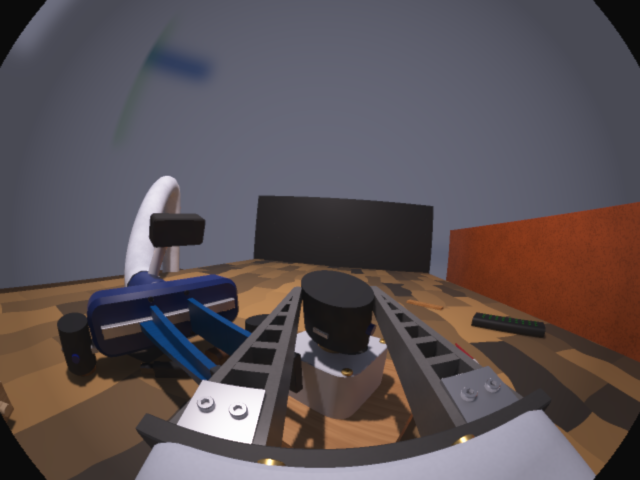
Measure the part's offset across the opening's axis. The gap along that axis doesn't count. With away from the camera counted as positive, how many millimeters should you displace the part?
2.7 mm
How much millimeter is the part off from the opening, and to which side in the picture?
9.1 mm to the left
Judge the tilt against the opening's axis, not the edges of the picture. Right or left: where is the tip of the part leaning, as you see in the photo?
right
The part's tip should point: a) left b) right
a
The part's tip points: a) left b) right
b
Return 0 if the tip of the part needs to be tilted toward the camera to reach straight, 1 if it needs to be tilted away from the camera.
0
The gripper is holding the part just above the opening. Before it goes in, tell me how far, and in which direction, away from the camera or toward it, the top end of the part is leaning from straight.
25.3 degrees, toward the camera
